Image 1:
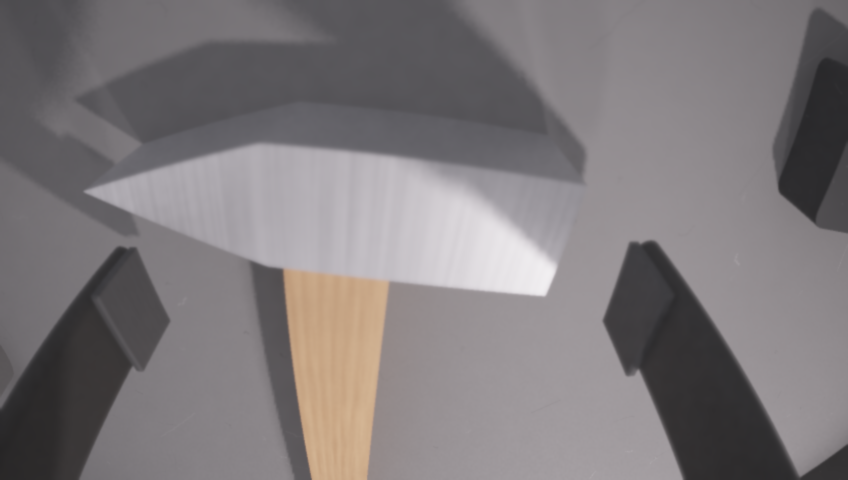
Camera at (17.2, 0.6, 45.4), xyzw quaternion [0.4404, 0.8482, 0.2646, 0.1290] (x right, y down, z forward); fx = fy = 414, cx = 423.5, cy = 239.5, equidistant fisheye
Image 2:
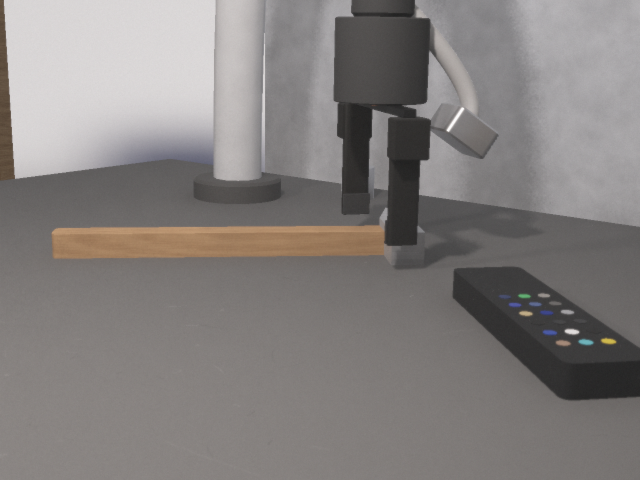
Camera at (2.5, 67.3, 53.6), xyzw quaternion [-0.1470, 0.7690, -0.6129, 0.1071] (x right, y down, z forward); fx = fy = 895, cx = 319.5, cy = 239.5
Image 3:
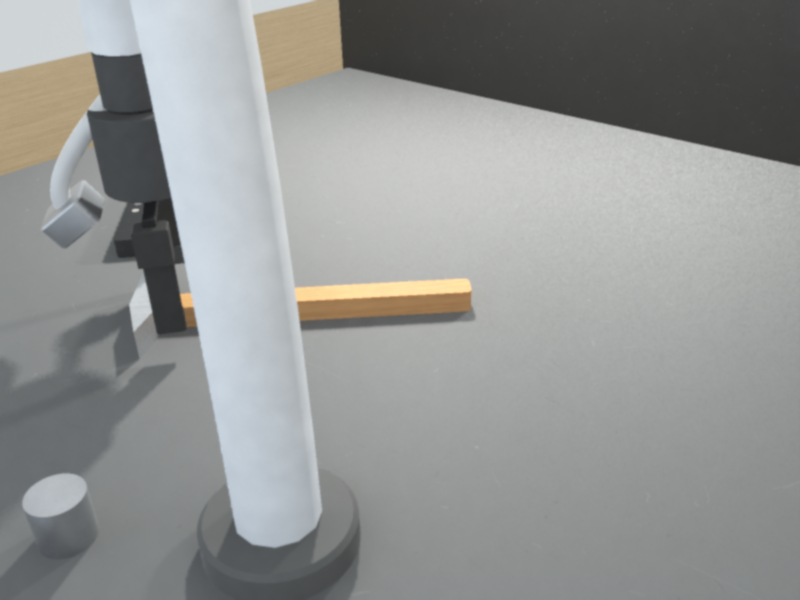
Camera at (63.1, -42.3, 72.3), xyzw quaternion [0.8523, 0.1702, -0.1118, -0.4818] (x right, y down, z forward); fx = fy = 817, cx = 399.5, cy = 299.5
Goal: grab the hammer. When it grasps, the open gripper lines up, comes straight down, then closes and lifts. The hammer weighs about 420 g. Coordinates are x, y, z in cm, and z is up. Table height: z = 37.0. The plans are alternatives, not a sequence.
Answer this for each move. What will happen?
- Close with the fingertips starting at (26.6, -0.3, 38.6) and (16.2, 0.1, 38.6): It's held firmly, and lifts cleanly.
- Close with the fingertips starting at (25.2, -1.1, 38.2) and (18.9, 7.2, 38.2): It's held firmly, and lifts cleanly.
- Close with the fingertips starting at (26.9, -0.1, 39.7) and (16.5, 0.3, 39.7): The fingers miss it, and close on air.
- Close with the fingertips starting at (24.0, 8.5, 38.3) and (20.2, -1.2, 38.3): It's held firmly, and lifts cleanly.
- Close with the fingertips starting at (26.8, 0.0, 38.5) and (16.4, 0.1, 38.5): It's held firmly, and lifts cleanly.
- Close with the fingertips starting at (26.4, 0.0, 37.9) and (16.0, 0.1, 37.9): It's held firmly, and lifts cleanly.
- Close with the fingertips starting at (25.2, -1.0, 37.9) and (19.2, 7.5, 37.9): It's held firmly, and lifts cleanly.
